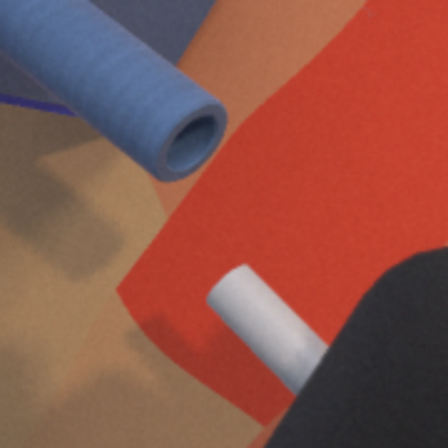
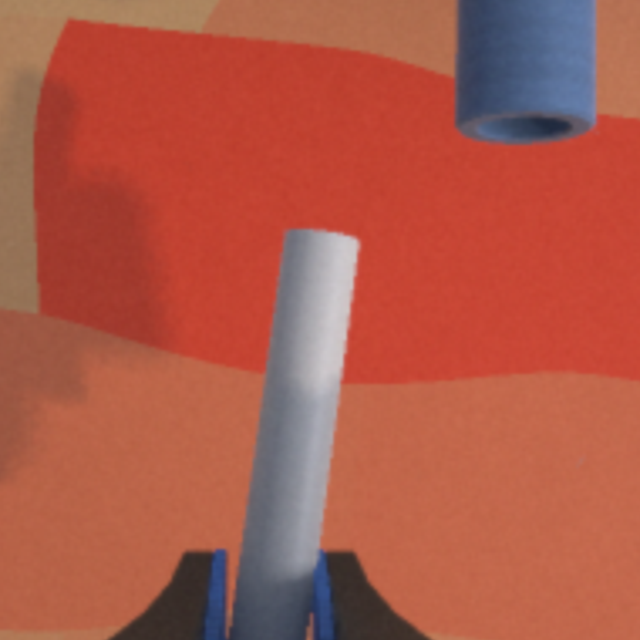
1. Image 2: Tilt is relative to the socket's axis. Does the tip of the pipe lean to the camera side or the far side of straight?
It leans to the far side, by 2°.

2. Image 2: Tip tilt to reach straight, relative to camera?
2° toward the camera.

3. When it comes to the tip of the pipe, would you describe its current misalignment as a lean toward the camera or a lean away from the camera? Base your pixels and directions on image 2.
Away

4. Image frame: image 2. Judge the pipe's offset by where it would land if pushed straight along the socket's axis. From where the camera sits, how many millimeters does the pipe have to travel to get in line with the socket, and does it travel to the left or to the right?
19.1 mm, to the right

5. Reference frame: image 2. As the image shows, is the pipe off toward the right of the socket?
No

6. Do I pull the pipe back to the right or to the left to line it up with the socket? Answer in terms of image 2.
right

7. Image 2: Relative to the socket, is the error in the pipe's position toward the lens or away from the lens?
Away from the lens

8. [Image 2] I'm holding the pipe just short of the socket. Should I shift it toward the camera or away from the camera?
I should shift it toward the camera.

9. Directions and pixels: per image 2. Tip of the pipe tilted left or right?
Right

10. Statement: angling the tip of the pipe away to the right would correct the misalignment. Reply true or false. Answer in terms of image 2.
false
